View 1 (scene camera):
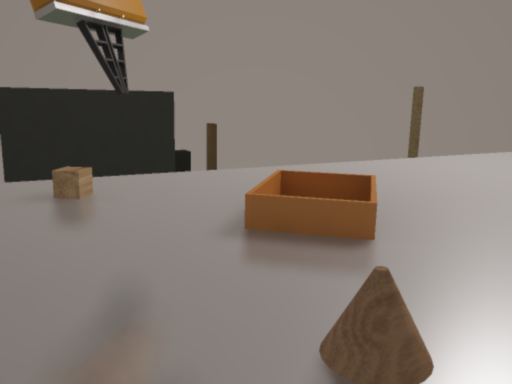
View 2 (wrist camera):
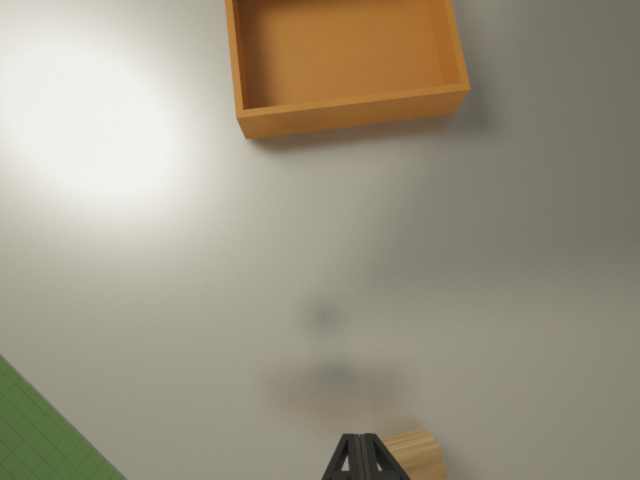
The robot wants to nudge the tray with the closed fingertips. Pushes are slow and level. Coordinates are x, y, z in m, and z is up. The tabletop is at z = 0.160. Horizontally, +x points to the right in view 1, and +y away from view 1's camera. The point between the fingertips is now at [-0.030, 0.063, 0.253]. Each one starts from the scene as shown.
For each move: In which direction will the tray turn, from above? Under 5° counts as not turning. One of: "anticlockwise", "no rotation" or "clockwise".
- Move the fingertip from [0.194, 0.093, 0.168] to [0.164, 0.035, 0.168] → no rotation
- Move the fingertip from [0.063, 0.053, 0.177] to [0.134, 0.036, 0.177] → clockwise
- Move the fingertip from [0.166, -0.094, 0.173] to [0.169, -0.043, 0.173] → anticlockwise
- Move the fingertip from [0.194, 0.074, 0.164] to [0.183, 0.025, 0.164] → clockwise
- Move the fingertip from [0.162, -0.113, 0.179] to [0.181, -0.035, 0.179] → anticlockwise
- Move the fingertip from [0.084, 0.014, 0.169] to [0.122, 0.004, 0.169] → no rotation
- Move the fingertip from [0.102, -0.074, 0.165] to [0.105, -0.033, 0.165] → clockwise
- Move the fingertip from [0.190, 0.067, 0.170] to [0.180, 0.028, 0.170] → clockwise
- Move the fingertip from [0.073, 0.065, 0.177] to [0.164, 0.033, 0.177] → clockwise
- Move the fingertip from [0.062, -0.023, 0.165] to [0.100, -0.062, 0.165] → anticlockwise
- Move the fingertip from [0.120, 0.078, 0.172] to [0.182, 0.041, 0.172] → clockwise
